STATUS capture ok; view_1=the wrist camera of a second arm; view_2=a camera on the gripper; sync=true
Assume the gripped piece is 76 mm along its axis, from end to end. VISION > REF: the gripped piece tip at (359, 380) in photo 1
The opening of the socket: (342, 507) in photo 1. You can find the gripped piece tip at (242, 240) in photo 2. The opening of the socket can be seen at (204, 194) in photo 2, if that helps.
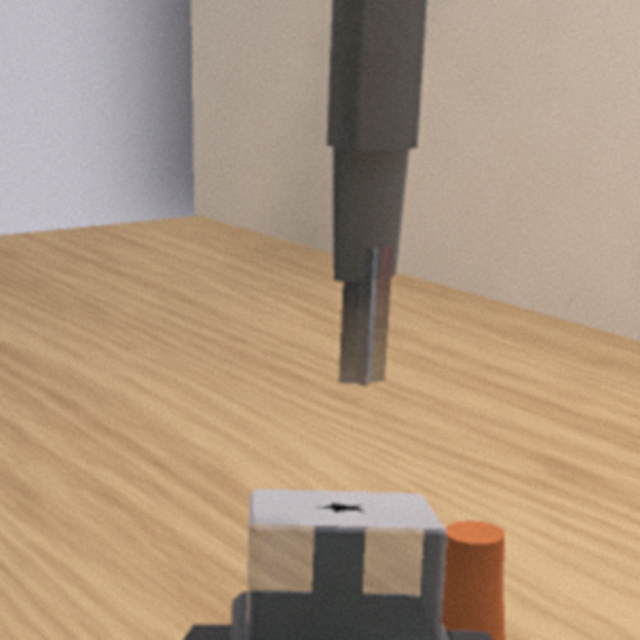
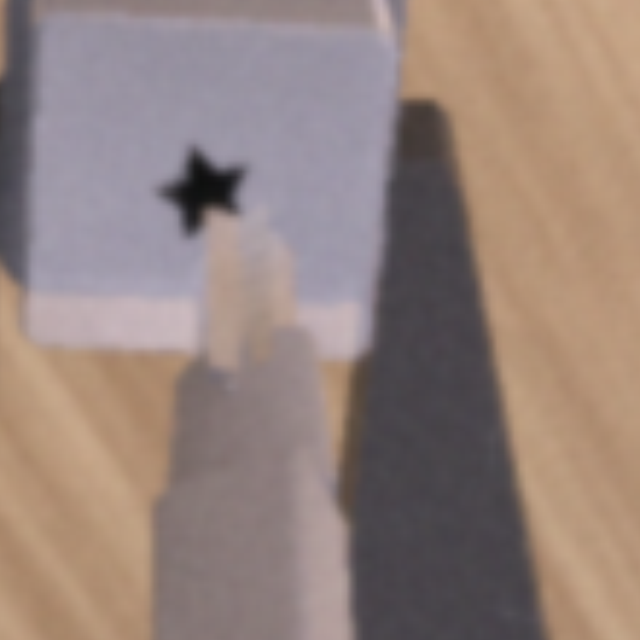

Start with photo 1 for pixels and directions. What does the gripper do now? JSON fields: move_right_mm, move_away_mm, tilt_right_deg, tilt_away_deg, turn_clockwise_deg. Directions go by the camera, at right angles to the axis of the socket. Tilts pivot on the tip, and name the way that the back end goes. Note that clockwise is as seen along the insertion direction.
{"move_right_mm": -1.1, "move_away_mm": -2.3, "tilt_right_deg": 0, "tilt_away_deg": 11, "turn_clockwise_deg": 29}
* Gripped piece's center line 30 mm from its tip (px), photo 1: (377, 44)
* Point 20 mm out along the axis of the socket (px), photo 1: (352, 294)
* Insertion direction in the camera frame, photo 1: [-0.03, 0.98, 0.22]
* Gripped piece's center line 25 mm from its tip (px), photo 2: (249, 567)
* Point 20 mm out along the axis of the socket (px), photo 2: (217, 349)
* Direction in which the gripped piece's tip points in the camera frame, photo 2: [0.02, -0.63, 0.78]
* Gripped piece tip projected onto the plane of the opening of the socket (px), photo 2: (233, 153)
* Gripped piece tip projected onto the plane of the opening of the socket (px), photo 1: (354, 503)
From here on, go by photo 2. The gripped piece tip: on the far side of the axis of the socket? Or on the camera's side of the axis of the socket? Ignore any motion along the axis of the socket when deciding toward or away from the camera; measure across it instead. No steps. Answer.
Camera's side
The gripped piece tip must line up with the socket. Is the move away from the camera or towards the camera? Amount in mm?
Away, 2 mm
